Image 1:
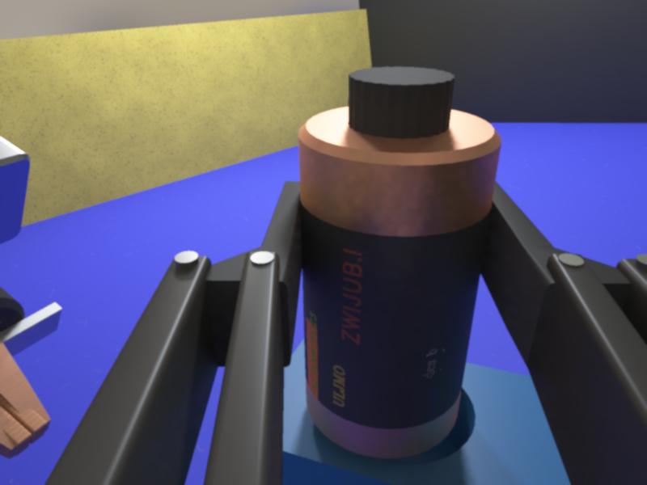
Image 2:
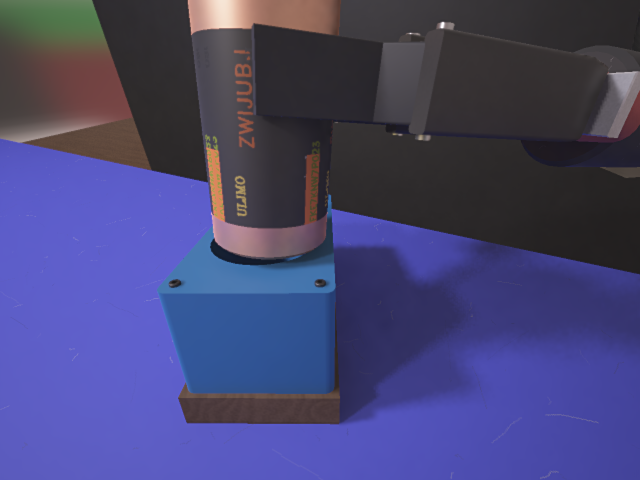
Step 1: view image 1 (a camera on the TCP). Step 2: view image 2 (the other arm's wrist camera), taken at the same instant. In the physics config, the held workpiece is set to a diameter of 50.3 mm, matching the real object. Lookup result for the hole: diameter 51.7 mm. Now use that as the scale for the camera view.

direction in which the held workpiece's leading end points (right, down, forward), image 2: [-0.05, 0.90, 0.43]
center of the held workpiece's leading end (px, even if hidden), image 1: [380, 399]
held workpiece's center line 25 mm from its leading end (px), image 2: [270, 182]
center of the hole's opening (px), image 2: [265, 238]

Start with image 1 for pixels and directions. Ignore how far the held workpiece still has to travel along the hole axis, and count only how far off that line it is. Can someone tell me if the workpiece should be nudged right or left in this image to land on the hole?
It should be nudged right.
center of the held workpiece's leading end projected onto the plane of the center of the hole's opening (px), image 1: [380, 407]
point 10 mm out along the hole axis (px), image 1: [399, 380]
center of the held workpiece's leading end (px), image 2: [271, 236]

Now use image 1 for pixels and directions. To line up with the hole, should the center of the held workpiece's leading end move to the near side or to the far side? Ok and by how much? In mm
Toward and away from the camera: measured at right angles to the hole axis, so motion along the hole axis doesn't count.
2.8 mm to the far side

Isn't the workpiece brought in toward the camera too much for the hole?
Yes

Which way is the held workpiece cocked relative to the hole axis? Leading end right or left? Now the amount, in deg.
0 deg

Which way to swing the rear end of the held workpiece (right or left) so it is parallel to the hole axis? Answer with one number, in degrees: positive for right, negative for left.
0
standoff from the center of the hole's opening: 3.6 mm
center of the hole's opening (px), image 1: [397, 404]
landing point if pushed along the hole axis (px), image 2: [272, 243]
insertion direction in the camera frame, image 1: [0.00, 0.91, 0.41]
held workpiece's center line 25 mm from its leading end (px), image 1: [384, 340]

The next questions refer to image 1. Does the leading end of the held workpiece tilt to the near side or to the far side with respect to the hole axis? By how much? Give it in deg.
4 deg to the far side

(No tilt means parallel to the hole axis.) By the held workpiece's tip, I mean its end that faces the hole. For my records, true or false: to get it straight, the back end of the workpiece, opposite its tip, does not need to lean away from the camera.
False
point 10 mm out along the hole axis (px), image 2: [263, 219]
